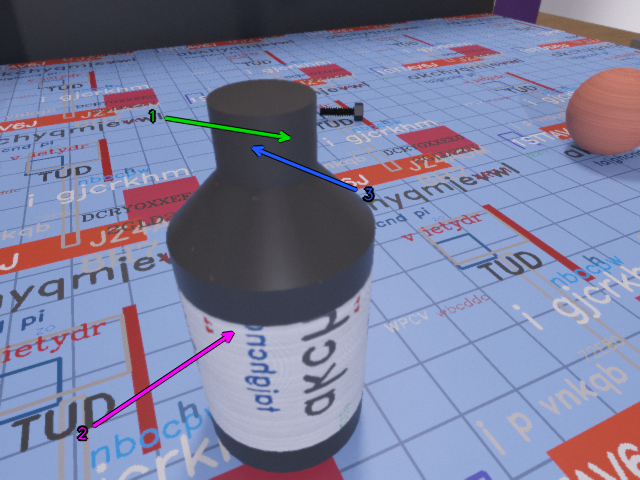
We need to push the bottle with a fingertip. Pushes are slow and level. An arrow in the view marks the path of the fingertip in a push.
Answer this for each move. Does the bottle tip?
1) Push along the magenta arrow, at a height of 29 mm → No.
